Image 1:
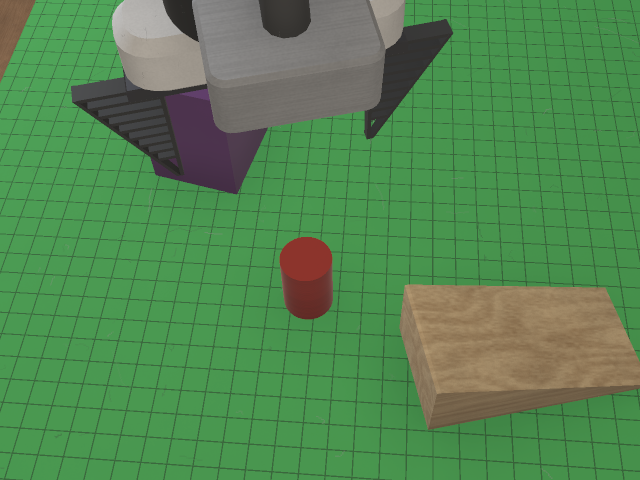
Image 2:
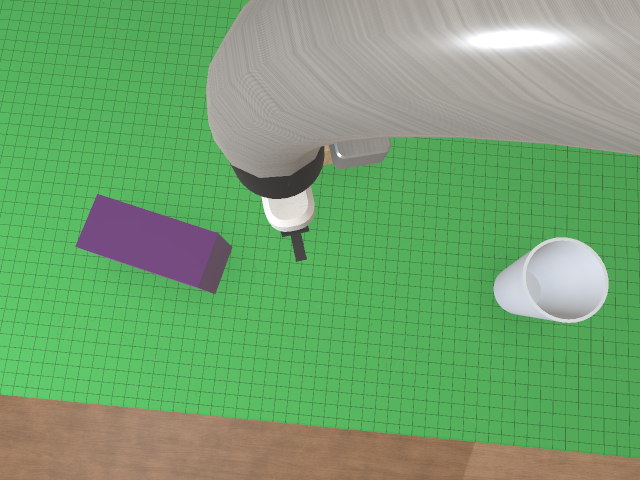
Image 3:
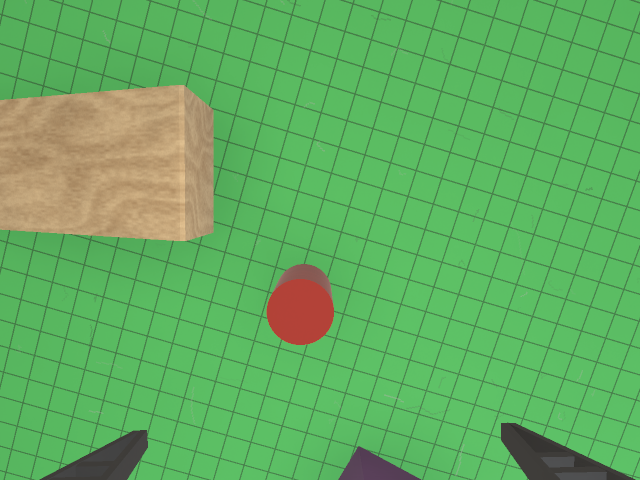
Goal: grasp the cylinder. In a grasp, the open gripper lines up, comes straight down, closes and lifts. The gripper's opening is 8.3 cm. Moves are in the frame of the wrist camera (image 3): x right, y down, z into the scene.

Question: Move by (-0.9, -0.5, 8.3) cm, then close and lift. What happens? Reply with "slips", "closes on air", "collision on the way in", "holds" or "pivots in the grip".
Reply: slips

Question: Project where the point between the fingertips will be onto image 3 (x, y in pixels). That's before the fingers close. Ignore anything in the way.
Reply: (301, 334)

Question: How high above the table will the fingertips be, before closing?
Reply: 3.3 cm
